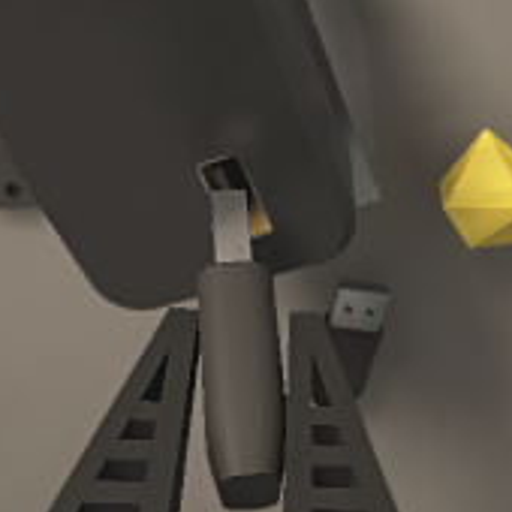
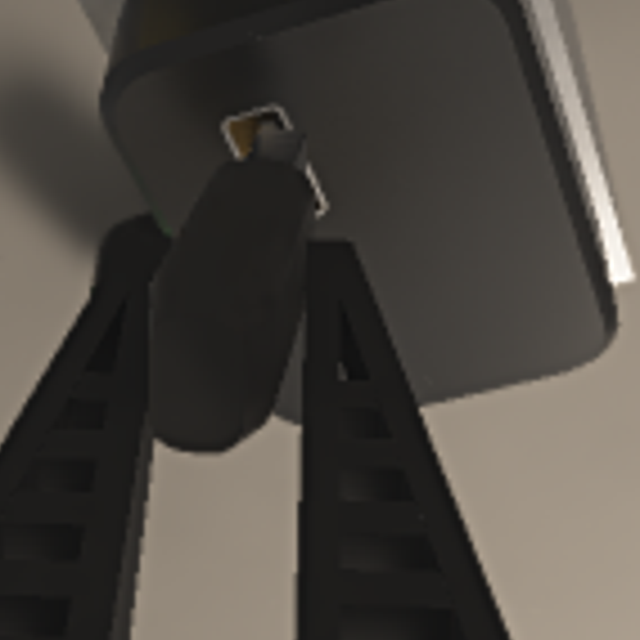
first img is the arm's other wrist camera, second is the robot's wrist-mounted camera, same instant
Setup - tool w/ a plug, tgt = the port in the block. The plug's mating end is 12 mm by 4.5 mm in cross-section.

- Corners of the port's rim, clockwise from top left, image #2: (224, 123), (277, 107), (324, 209), (274, 223)
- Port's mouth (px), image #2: (275, 167)
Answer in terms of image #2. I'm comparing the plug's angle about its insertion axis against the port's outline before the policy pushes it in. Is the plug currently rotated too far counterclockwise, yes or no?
No.
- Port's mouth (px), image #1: (235, 199)
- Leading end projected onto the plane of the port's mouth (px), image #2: (282, 164)
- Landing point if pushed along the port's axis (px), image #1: (231, 201)
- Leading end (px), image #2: (280, 189)
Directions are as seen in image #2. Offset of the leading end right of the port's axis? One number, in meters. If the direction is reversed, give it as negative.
0.0006
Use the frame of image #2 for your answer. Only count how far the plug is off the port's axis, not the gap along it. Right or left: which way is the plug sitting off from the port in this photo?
right
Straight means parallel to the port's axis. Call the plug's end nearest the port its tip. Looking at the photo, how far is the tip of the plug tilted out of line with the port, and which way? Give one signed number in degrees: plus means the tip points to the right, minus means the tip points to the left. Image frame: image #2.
7.3°
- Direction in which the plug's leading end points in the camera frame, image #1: [-0.10, -0.85, 0.51]
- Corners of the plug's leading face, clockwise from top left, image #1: (210, 189), (246, 188), (246, 244), (213, 246)
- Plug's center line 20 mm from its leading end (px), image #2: (243, 276)
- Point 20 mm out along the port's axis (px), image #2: (265, 307)
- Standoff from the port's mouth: 0.0039 m
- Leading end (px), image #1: (229, 218)
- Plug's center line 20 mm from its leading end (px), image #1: (239, 347)
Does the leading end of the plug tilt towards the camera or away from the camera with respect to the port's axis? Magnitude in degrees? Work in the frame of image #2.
16.3° away
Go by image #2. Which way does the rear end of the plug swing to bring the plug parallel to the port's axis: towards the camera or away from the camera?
Away
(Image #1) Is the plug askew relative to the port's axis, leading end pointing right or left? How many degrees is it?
8.3° left
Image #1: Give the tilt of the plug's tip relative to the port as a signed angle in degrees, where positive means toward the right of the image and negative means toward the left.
-8.3°
